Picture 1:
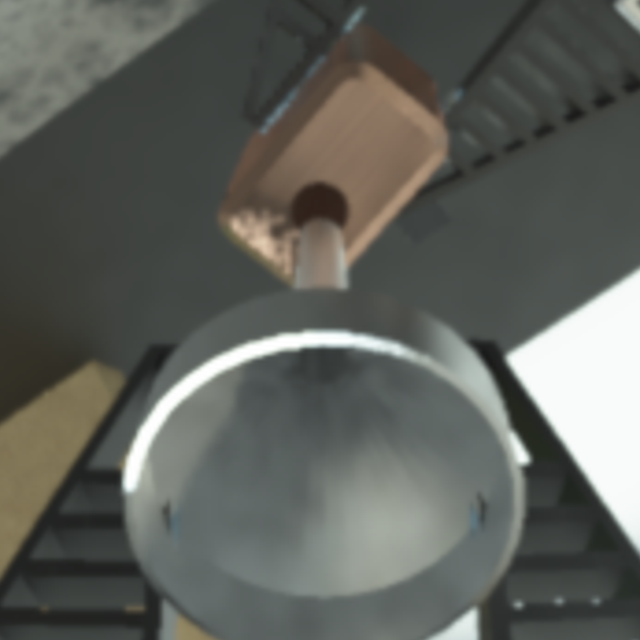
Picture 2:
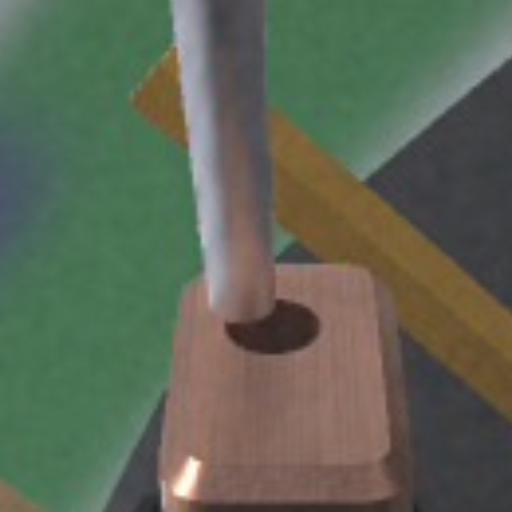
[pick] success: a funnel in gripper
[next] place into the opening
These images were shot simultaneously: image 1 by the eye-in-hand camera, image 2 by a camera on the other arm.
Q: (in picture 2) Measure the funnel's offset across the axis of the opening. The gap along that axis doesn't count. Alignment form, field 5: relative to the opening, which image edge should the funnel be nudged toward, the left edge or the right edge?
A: Right edge

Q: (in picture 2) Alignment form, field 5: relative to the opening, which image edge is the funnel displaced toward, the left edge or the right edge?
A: Left edge

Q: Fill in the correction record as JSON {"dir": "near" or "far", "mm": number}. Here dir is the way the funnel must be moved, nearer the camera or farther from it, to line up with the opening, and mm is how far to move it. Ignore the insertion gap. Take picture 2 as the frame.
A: {"dir": "near", "mm": 3.3}

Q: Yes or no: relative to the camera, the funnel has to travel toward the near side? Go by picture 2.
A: Yes

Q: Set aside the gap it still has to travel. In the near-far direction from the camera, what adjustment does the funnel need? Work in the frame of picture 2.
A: Move it nearer the camera.

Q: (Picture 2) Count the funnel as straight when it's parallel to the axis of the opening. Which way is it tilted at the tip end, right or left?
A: right

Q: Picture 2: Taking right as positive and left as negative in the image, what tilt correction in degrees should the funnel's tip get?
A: -2.8°
